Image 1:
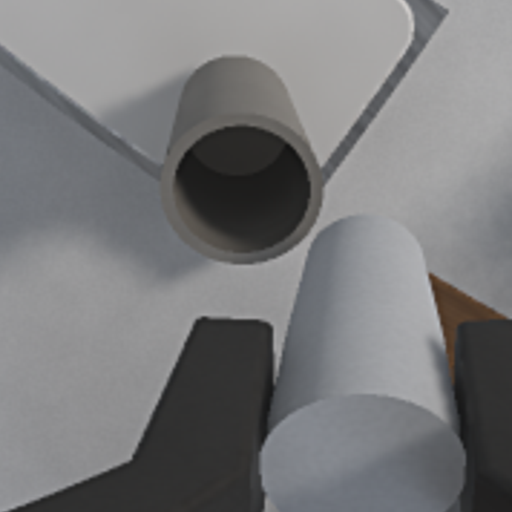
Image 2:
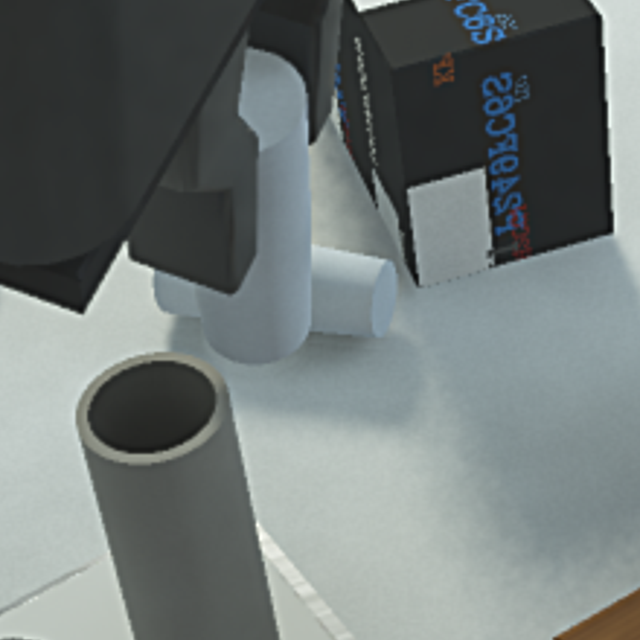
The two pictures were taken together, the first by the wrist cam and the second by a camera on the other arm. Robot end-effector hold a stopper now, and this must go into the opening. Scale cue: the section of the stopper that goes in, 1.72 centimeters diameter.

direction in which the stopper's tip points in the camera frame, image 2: [0.09, 0.68, 0.73]
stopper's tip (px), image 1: [365, 264]
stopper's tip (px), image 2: [256, 320]
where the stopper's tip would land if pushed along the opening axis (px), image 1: [360, 254]
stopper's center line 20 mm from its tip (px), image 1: [364, 342]
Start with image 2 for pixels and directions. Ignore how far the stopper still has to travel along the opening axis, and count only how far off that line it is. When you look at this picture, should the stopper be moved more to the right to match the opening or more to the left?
left
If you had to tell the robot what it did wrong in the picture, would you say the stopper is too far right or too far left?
I'd say it's too far right.
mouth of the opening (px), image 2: [151, 406]
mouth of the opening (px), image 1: [241, 190]
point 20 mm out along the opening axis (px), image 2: [125, 296]
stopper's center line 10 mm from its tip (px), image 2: [251, 275]
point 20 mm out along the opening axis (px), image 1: [245, 234]
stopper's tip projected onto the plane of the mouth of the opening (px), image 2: [261, 343]
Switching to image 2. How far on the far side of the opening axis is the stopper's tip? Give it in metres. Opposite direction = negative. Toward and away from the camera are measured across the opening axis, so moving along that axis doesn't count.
0.008
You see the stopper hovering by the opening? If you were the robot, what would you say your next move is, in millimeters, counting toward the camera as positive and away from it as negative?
+8 mm
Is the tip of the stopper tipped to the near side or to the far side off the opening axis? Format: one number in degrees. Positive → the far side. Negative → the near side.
11
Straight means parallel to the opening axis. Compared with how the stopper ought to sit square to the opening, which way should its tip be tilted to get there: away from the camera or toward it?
Toward it
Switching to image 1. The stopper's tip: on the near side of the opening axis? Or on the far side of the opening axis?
far side
